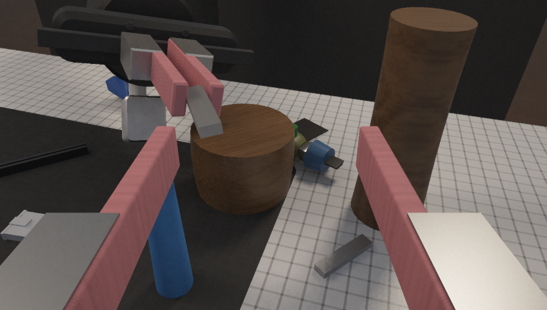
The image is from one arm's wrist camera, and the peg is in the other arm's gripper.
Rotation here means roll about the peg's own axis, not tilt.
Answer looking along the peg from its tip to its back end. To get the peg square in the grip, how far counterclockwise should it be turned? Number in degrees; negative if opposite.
-17.5

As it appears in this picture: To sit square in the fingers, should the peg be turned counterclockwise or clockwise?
clockwise

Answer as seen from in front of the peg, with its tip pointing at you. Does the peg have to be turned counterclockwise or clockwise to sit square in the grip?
clockwise
